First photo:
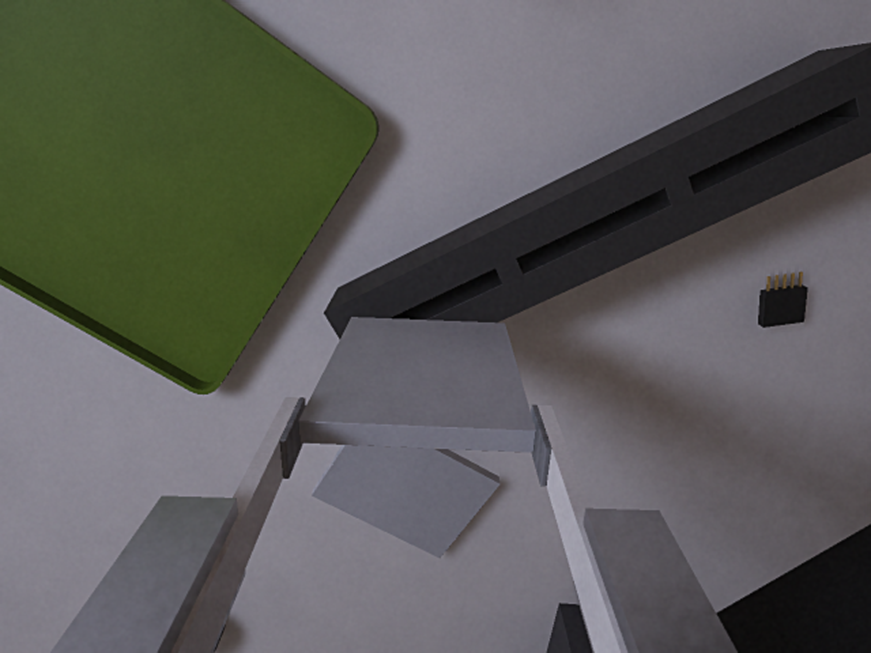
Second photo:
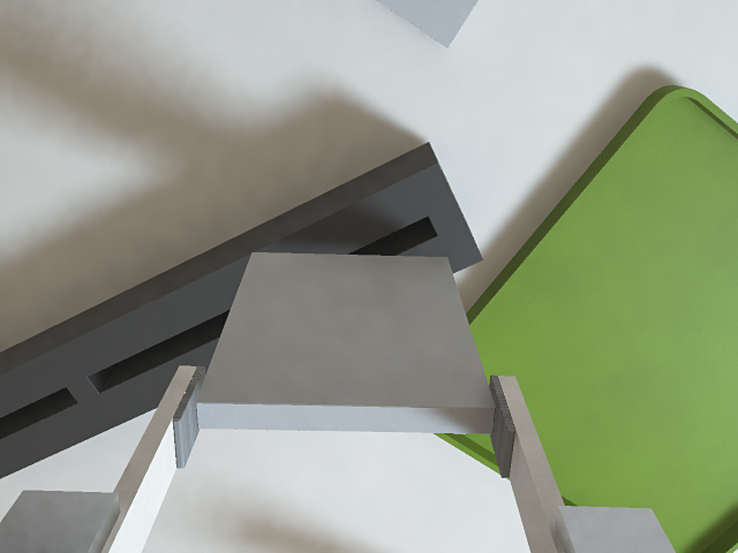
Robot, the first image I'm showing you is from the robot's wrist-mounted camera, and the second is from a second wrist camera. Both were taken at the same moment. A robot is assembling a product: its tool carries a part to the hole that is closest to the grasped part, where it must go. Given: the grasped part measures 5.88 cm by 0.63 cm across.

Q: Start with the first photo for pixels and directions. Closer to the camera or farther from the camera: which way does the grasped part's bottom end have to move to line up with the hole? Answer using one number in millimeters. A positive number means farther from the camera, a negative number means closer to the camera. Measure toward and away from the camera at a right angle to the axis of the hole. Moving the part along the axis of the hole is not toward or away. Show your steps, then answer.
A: The first photo: leading end at [427, 327], hole at [430, 308]
The second photo: leading end at [350, 264], hole at [347, 265]
Let g be the gap along the axis, d the offset away from the first photo's camera, and s the offset to the right in the first photo
s ≈ -0.9 mm
In the first photo it looks 7.4 mm out along the axis: 0.34 g + 0.94 d + 0.01 s = 7.4
In the second photo it looks -0.6 mm out along the axis: 0.36 g - 0.93 d + 0.05 s = -0.6
Solving: g = 9.7 mm, d = 4.4 mm
Answer: -4.4

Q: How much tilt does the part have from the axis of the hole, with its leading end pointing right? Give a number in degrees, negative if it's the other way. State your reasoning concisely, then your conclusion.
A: Leading end at [427, 327]
50 mm back along its center line: [422, 384]
If it were straight, that would be at [425, 389]
The difference has a component of 3.3 px left
At about 3.33 px/mm, that's 3.3 / 3.33 = 1.0 mm
Its tail end leans asin(1.0 / 50) = 1° that way, so its leading end points right
Answer: 1

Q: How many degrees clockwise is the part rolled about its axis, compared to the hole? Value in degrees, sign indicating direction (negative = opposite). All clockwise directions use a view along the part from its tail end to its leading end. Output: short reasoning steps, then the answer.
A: Across its leading end, its midline runs from [351, 324] to [504, 330]
Matched to the hole, that would run from [361, 358] to [497, 295]
So it's rolled about 29° clockwise
Answer: 29

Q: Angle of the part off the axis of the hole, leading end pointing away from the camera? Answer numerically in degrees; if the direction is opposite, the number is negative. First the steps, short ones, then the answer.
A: Leading end at [427, 327]
50 mm back along its center line: [422, 384]
If it were straight, that would be at [425, 389]
The difference has a component of 4.5 px closer to the camera
At about 2.96 px/mm, that's 4.5 / 2.96 = 1.5 mm
Its tail end leans asin(1.5 / 50) = 2° that way, so its leading end points farther from the camera
Answer: 2

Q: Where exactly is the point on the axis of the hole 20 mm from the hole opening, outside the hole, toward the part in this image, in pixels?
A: [430, 327]

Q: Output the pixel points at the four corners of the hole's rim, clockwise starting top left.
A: [361, 331], [495, 268], [502, 284], [370, 346]

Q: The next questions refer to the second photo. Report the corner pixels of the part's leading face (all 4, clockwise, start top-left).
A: [252, 251], [447, 256], [445, 276], [252, 271]

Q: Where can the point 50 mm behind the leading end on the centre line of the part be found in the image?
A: [348, 345]

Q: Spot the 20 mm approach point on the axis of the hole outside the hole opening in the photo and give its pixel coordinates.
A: [345, 290]

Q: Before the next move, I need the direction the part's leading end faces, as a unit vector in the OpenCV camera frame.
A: [-0.02, -0.40, 0.92]

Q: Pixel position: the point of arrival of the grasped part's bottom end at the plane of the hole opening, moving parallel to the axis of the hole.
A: [350, 253]

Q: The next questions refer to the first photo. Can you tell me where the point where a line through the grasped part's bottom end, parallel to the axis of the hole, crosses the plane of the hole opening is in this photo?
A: [428, 318]

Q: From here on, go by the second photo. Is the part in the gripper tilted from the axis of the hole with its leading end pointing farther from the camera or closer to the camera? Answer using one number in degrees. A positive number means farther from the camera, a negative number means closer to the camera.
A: -2

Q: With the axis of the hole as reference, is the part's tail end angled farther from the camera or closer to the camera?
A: farther

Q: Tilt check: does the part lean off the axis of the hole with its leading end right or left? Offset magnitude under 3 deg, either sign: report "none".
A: none

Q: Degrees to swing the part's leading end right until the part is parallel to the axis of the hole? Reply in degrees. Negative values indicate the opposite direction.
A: 1
